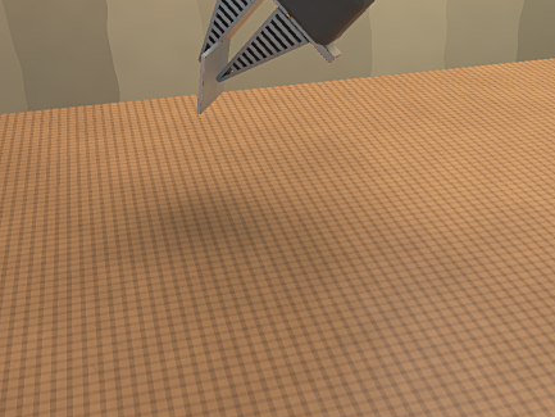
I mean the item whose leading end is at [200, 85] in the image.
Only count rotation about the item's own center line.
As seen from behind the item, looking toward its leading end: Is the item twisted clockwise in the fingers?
Yes

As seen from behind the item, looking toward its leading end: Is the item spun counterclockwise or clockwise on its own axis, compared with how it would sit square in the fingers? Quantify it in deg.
Clockwise, 29 degrees
